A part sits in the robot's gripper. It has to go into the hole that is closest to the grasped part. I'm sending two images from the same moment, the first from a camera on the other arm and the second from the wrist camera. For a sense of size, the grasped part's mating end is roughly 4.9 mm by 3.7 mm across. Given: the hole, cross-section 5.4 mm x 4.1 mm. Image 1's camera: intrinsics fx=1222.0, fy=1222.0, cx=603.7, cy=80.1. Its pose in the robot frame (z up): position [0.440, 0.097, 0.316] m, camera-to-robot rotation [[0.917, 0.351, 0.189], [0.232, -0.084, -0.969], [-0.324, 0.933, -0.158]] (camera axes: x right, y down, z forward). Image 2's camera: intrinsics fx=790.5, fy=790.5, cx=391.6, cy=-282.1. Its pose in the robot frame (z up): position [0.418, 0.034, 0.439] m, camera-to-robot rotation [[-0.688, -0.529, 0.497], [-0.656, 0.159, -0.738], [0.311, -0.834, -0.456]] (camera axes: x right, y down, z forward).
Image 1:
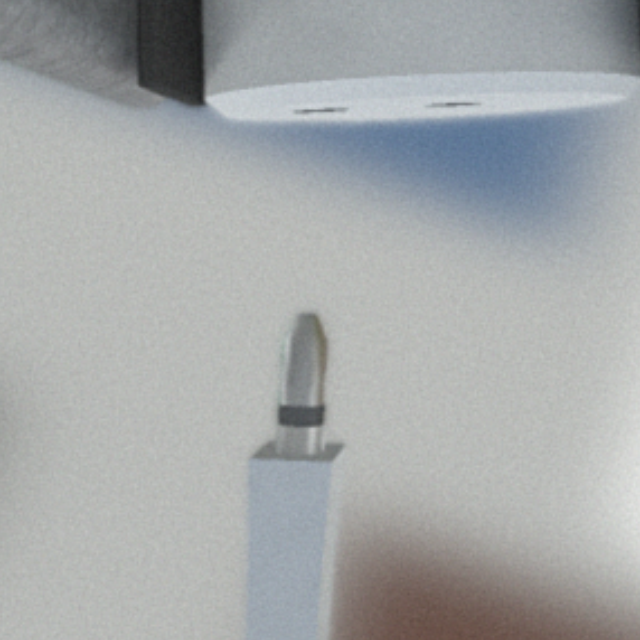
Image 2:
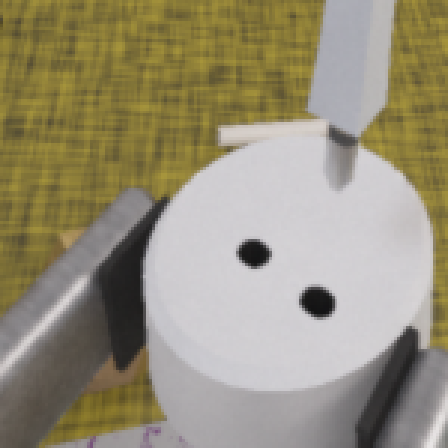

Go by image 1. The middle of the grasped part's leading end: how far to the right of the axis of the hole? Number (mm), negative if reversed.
-2

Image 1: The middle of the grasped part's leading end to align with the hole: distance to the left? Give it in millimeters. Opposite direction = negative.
-2

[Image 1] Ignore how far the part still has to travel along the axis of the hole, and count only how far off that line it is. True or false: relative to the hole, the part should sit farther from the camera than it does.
False

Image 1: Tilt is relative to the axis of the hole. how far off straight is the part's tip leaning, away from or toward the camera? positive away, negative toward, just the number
-3°

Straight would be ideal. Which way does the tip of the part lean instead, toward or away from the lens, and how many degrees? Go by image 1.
Toward the lens, 3°

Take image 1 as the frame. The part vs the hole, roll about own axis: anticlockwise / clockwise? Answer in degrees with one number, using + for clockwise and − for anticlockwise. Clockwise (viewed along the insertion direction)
-8

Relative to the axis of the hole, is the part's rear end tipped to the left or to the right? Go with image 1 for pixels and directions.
left

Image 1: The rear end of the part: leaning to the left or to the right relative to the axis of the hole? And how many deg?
5 degrees left
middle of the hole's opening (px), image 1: (320, 110)
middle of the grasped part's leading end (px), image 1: (307, 312)
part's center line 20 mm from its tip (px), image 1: (295, 511)
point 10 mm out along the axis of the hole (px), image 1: (324, 208)
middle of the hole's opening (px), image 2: (317, 301)
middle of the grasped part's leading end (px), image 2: (336, 187)
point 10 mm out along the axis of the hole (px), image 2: (317, 246)
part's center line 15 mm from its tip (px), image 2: (347, 100)
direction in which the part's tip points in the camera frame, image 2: [-0.12, 0.96, 0.25]
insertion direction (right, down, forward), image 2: [-0.02, 0.97, 0.23]
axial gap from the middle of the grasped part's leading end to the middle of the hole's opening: 21 mm
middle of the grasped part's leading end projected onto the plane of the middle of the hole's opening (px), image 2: (336, 301)
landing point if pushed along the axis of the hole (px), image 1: (299, 112)
